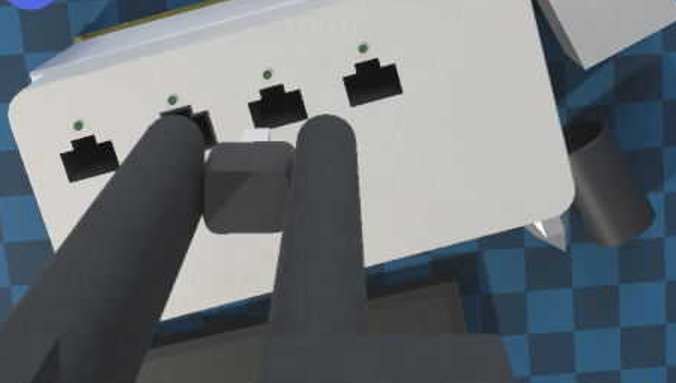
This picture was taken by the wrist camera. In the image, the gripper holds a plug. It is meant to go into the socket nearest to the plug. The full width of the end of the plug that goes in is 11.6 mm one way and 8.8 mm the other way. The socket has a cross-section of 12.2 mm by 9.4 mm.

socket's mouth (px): x=277, y=111
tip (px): x=257, y=155
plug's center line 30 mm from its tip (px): x=248, y=193
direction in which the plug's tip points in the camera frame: [-0.04, -0.11, 0.99]
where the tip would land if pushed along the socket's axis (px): x=266, y=126
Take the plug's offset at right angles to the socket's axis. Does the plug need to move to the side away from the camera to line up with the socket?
No
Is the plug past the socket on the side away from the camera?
Yes
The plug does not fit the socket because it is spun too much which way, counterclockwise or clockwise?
clockwise
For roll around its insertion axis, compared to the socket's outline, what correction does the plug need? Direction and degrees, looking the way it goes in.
Counterclockwise 15°
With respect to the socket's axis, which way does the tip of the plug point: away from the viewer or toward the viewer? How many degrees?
away, 5°
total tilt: 5°
